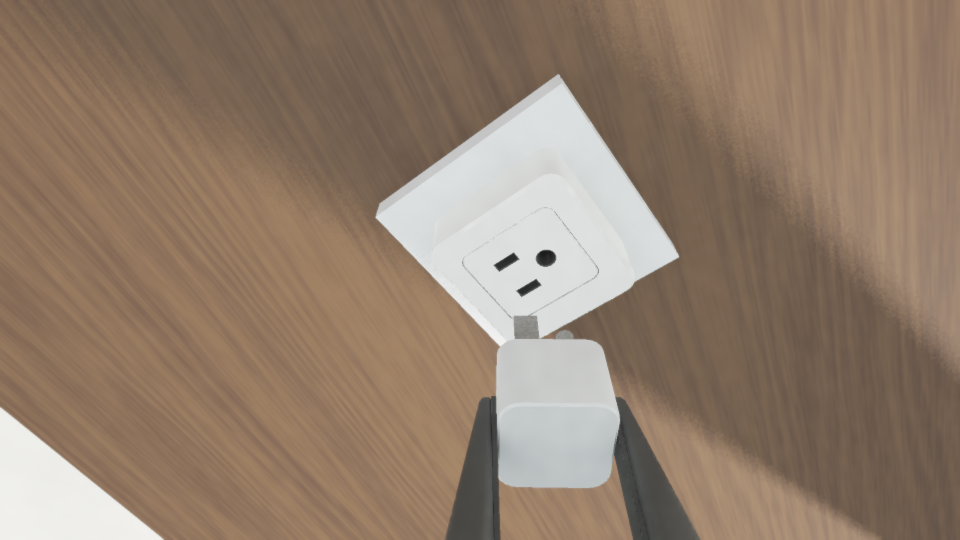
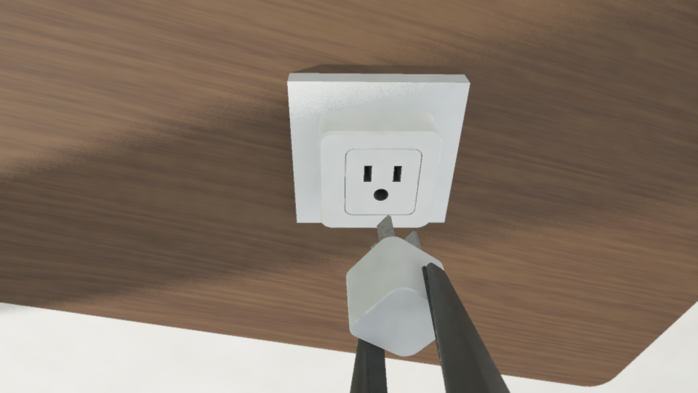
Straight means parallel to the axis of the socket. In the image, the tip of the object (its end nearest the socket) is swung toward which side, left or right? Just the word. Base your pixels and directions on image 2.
left
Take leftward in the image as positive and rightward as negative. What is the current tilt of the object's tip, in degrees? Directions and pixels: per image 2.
2°
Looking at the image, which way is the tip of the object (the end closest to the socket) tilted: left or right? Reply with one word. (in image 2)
left
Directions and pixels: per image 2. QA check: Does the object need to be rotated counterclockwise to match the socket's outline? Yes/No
Yes
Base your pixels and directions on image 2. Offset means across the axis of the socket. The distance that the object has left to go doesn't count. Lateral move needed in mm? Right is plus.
0.8 mm
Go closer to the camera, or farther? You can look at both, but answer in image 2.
Closer.
